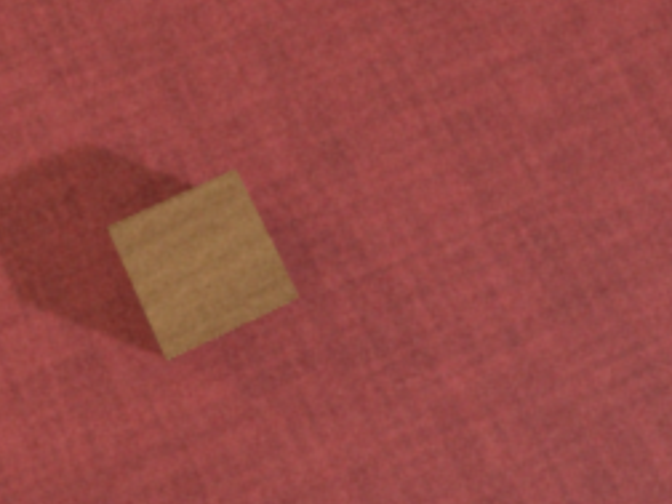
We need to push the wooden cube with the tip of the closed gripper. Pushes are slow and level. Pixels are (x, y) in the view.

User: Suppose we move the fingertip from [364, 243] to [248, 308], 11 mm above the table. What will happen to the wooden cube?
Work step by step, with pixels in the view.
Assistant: In the view, it goes mostly left.
The center of mass is at [200, 270].
The push's line passes below the center of mass.
Pushing left, below the center of mass, turns it clockwise.
Answer: It slides, and turns clockwise by about 20° (seen from above).
